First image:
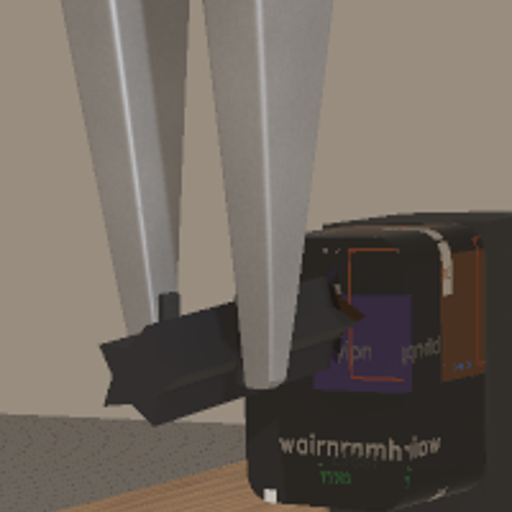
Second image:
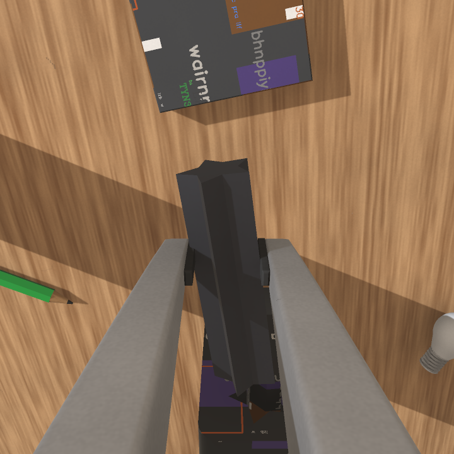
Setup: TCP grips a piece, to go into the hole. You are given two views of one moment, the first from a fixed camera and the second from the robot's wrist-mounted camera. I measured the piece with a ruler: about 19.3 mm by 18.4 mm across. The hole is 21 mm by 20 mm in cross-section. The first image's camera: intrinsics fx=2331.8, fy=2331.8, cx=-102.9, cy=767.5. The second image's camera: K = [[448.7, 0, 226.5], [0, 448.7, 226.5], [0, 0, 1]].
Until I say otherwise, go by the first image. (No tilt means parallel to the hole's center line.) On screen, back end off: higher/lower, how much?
Lower, 4°

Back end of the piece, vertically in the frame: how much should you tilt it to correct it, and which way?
4°, up

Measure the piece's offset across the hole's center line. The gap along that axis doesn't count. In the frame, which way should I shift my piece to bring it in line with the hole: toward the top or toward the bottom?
top

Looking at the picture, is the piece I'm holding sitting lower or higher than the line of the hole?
lower

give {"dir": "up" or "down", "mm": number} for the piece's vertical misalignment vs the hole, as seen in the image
{"dir": "down", "mm": 1.1}

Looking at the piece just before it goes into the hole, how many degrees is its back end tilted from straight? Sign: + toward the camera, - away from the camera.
+7°

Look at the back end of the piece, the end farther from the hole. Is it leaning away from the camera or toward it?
Toward it

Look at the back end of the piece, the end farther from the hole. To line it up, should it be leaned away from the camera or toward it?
Away

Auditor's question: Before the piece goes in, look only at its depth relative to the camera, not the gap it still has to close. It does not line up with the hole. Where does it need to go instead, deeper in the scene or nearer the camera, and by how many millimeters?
Deeper in the scene, 5.1 mm

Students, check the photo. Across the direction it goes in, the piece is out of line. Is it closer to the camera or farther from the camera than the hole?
Closer

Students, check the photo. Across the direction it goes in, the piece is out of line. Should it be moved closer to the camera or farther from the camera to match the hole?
Farther
